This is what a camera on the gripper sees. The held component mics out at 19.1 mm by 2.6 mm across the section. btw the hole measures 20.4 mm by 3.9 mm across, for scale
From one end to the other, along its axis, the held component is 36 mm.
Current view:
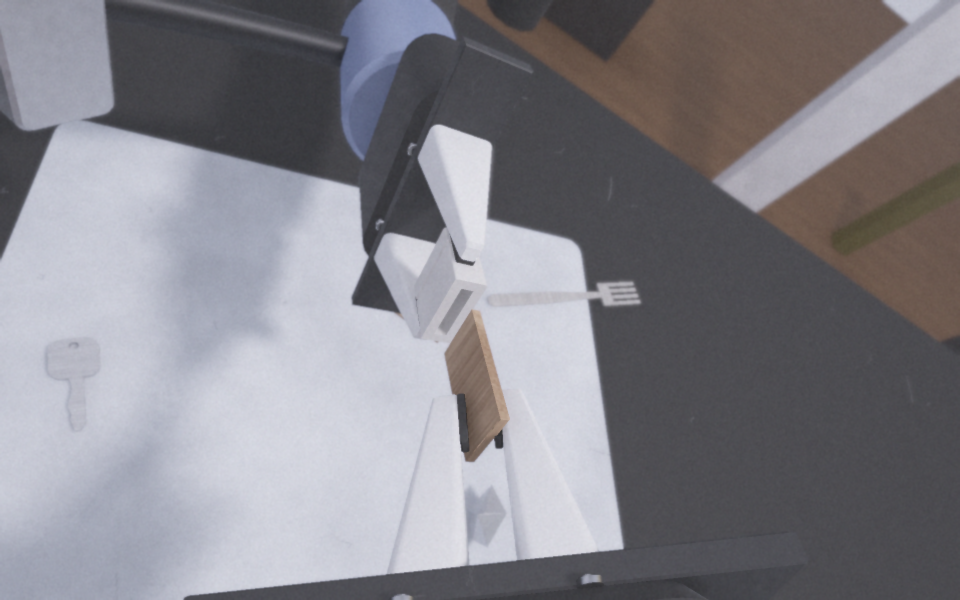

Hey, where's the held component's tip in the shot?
[461, 332]

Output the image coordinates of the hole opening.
[453, 313]

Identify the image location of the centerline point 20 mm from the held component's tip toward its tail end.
[474, 388]

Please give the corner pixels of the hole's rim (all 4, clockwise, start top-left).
[461, 288], [473, 291], [445, 335], [434, 333]

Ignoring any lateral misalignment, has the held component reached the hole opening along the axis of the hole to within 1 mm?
no

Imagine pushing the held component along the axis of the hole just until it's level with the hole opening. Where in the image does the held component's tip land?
[456, 308]

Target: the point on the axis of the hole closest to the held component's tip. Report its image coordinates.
[458, 336]

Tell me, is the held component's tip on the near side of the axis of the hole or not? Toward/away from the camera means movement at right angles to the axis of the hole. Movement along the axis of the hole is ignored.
yes

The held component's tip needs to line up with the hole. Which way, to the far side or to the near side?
far side

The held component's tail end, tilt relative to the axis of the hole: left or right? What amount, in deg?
1.1° right

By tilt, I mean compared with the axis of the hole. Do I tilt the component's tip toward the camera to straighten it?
Yes.

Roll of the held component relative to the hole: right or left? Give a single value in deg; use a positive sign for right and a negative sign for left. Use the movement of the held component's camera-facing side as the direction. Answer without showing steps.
1.1

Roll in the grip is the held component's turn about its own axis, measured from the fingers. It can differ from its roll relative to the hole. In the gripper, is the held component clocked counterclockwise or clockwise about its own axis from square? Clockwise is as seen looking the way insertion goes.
clockwise

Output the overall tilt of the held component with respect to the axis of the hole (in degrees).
2.2
